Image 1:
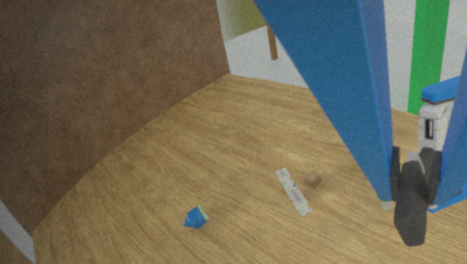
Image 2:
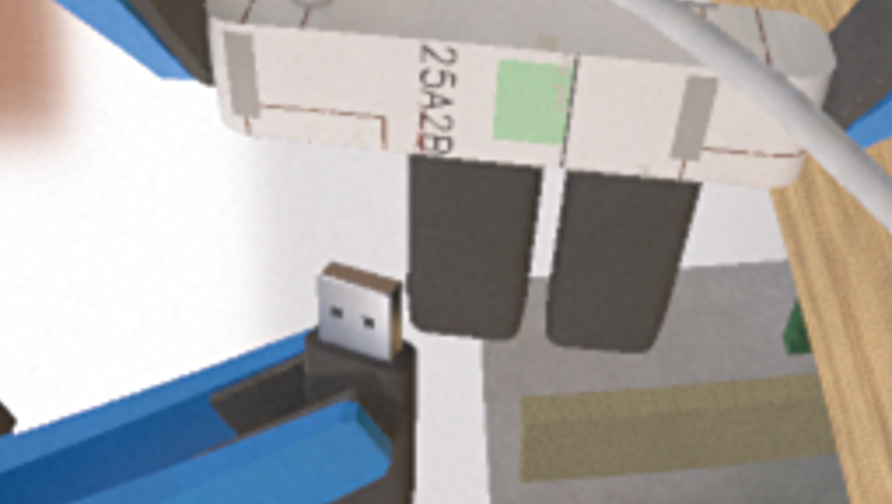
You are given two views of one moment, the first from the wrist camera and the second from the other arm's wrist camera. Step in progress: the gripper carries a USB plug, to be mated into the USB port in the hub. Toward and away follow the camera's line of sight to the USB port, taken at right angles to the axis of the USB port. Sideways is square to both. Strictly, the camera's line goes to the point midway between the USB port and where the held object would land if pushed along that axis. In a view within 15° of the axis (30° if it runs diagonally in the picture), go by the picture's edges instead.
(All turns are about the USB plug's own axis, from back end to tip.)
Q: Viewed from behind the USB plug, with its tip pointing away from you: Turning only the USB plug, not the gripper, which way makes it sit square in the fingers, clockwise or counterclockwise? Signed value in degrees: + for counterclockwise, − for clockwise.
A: -24

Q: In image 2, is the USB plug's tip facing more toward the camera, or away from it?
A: toward

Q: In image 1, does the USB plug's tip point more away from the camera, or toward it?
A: away
